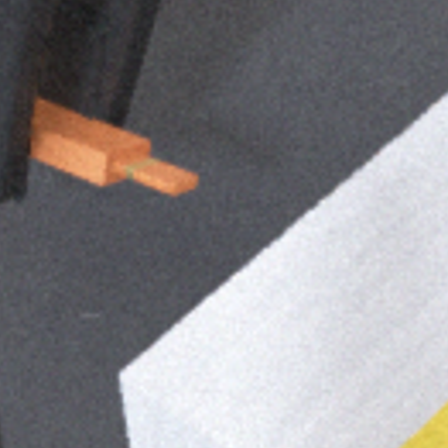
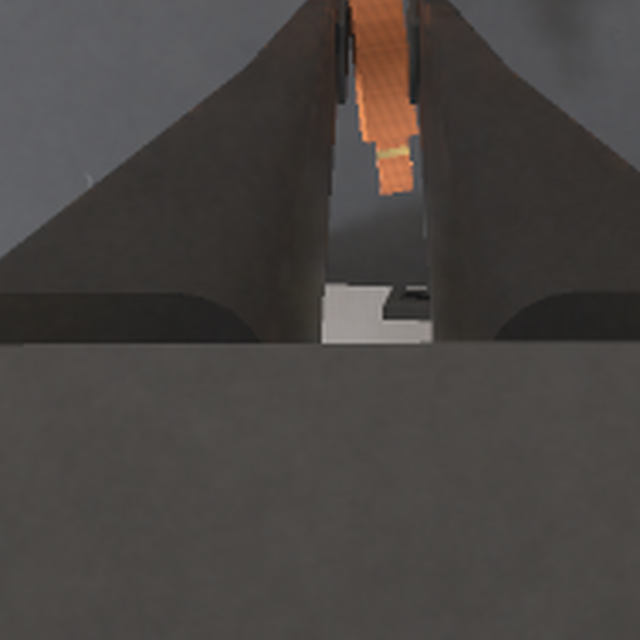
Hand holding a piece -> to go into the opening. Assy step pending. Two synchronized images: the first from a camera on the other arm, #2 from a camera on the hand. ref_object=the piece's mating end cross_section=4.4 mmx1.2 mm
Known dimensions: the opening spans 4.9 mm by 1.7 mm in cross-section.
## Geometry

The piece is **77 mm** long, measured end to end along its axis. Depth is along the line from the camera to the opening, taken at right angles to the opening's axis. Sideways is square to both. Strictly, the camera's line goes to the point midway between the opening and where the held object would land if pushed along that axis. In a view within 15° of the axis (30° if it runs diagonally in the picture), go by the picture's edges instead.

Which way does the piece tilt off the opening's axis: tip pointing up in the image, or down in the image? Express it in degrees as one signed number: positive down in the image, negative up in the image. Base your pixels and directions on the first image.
-8.9
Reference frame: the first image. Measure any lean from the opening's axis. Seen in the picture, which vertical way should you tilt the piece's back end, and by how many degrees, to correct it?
Up, 8.9°
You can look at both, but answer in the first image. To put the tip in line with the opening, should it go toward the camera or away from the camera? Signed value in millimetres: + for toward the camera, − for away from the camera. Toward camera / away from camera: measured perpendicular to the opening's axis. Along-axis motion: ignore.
-3.1
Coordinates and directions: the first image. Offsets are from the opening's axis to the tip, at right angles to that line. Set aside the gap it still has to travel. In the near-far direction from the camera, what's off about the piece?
It's too near the camera.
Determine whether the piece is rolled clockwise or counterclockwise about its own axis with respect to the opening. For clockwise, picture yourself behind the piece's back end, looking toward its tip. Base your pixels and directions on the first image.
counterclockwise
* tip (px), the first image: (185, 186)
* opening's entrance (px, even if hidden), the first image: (321, 269)
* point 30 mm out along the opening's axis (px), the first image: (98, 129)
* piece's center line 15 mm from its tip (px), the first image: (67, 140)
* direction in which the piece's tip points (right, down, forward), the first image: [0.83, 0.28, -0.48]
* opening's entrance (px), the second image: (418, 296)
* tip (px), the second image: (396, 191)
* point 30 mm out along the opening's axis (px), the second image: (411, 82)
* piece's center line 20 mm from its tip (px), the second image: (378, 41)
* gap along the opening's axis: 15.8 mm
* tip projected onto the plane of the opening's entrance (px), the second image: (400, 303)
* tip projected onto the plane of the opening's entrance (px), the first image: (307, 262)
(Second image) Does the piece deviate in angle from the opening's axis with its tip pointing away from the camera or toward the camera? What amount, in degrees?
toward, 7.6°
